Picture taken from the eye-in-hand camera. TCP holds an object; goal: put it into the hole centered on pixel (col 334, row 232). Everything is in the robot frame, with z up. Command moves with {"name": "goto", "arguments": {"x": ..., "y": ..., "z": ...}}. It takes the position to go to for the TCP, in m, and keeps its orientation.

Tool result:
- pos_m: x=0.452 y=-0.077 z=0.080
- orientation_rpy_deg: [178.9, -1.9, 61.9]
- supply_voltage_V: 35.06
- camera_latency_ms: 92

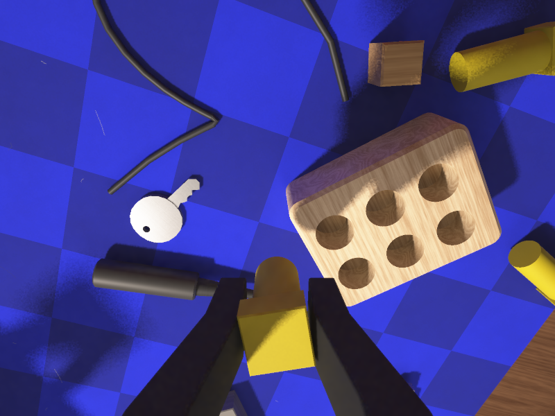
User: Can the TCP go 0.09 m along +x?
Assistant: {"name": "goto", "arguments": {"x": 0.542, "y": -0.077, "z": 0.080}}
